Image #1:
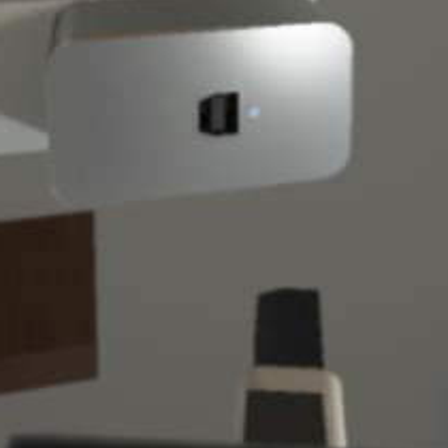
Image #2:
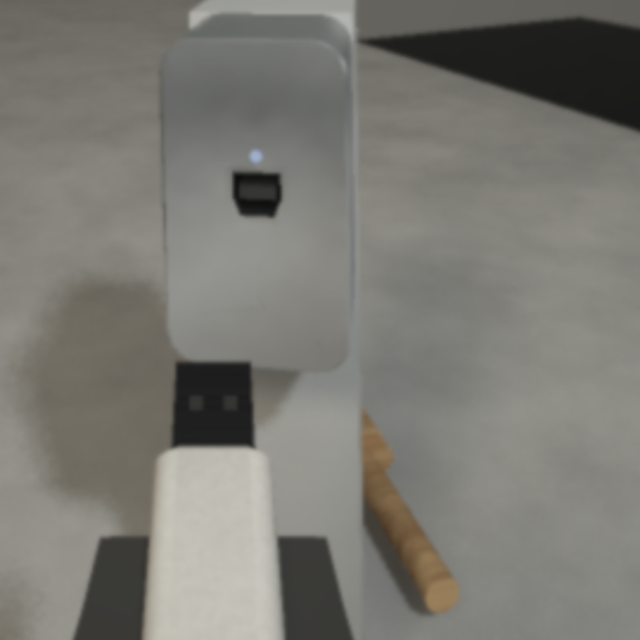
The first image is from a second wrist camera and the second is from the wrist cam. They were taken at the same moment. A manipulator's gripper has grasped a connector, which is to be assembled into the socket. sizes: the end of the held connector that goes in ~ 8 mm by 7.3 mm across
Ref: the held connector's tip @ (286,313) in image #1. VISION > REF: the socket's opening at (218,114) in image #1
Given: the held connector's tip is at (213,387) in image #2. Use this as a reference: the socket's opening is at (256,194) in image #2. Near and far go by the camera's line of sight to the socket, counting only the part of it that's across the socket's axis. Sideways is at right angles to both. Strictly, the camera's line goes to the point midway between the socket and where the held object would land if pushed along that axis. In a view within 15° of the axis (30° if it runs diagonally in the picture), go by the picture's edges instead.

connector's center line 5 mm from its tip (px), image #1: (286,348)
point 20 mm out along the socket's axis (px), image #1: (239,162)
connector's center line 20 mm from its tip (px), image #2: (213,572)
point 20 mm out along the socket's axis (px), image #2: (239,243)
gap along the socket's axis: 54.6 mm
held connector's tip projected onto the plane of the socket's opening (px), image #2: (271,200)
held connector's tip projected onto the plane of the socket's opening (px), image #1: (213,127)
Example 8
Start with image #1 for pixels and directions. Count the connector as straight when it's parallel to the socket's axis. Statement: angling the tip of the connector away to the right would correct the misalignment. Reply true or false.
false
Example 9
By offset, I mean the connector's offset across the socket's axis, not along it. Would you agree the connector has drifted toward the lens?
No
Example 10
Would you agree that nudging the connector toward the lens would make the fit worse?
No
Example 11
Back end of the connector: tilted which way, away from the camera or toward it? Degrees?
Away from the camera, 5°
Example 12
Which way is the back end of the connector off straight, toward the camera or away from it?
Away from the camera, by 5°.
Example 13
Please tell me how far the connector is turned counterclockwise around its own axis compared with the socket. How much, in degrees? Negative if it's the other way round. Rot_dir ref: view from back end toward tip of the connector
-3
